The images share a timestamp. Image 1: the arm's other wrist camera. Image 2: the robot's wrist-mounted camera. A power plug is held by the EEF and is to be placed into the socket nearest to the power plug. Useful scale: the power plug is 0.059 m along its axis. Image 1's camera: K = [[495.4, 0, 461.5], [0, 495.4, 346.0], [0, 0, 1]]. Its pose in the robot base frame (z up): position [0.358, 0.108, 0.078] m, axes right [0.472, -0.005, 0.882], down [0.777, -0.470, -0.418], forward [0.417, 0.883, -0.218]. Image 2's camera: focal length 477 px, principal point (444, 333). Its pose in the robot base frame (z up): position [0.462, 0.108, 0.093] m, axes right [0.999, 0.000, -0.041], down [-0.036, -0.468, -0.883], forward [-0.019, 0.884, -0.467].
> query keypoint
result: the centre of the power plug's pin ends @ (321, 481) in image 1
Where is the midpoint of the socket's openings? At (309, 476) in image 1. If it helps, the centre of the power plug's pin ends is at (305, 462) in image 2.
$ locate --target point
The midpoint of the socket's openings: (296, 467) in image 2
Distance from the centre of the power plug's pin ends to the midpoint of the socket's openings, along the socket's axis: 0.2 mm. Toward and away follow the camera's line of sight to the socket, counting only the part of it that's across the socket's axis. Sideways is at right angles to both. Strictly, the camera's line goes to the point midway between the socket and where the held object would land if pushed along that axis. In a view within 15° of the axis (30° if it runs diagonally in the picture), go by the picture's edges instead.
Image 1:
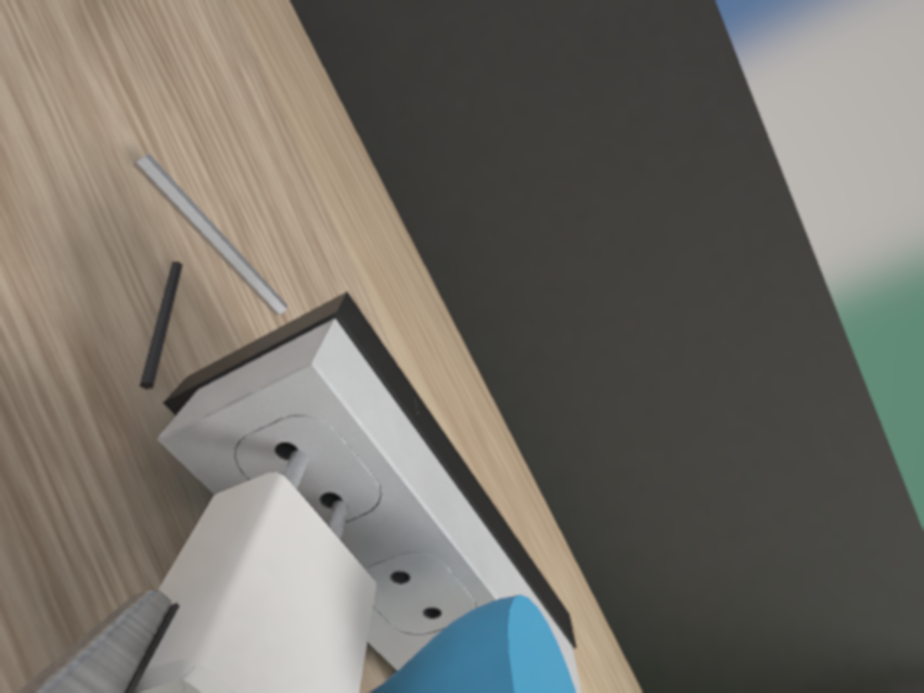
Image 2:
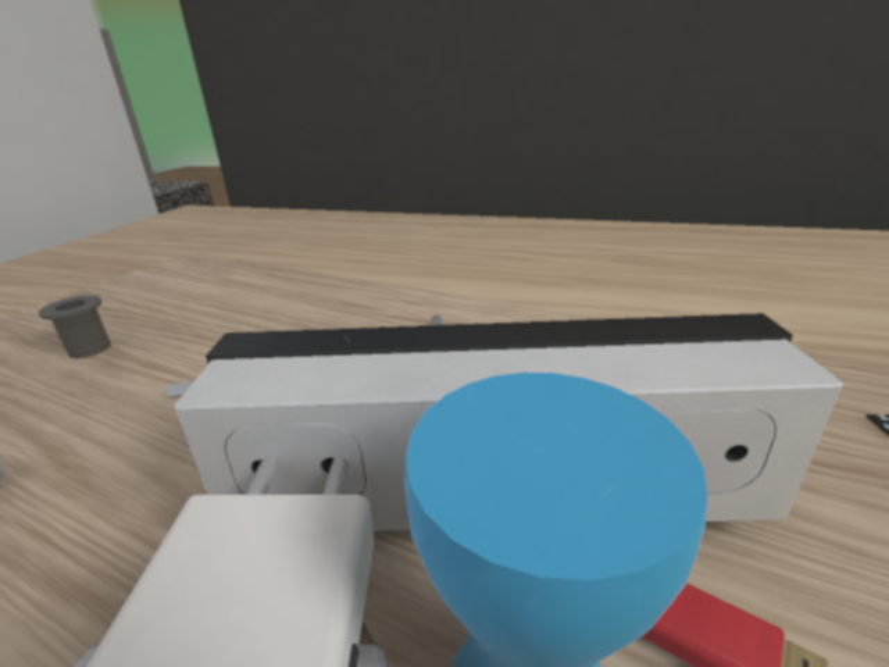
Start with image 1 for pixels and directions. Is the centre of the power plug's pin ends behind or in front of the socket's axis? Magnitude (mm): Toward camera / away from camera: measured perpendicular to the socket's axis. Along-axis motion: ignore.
0.4 mm behind

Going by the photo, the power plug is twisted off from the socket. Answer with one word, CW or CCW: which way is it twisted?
CW

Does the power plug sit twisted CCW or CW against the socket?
It sits twisted 2° CW.

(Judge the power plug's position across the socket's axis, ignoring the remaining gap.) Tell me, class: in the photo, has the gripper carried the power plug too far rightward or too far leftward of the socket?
It has carried it too far rightward.

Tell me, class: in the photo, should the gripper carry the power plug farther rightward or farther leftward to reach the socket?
It should carry it farther leftward.

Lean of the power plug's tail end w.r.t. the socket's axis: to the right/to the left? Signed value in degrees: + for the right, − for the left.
0

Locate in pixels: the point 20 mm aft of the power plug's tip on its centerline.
(299, 545)

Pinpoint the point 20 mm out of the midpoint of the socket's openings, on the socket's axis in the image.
(285, 539)

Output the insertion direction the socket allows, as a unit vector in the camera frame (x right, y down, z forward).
[0.00, -0.47, 0.88]

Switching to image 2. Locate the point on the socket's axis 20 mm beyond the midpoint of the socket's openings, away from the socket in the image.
(273, 528)

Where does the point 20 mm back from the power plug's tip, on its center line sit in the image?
(283, 523)

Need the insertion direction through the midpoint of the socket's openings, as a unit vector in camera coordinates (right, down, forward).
[0.00, -0.47, 0.88]

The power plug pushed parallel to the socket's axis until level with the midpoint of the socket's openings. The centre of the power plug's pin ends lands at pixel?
(305, 461)

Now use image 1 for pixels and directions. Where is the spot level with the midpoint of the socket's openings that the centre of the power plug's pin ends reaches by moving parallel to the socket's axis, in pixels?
(321, 481)

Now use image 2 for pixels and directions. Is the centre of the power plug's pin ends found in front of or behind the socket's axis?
in front

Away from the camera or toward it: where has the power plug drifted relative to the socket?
Toward it
